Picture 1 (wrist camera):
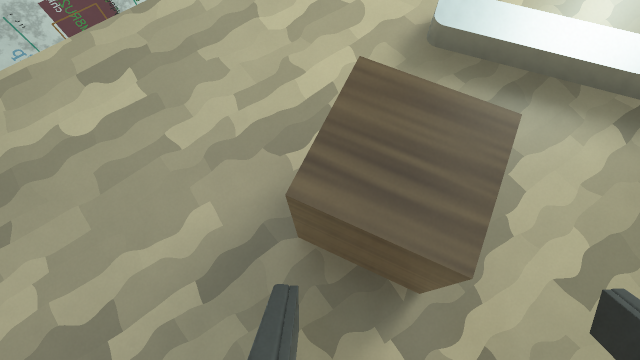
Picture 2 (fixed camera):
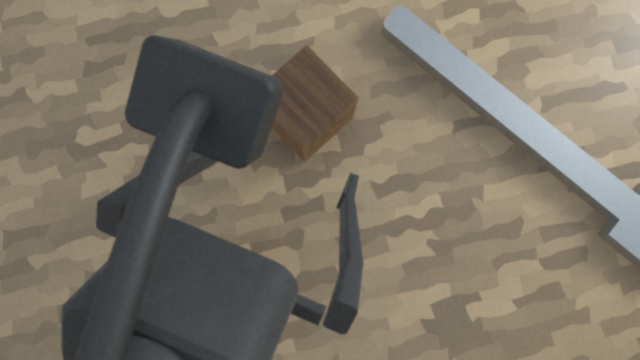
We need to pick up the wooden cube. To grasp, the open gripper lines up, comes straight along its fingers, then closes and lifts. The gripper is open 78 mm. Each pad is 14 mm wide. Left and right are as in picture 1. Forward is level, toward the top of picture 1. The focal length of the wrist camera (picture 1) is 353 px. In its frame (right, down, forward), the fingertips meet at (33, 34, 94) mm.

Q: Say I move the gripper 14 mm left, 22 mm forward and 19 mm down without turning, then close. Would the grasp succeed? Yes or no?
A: No
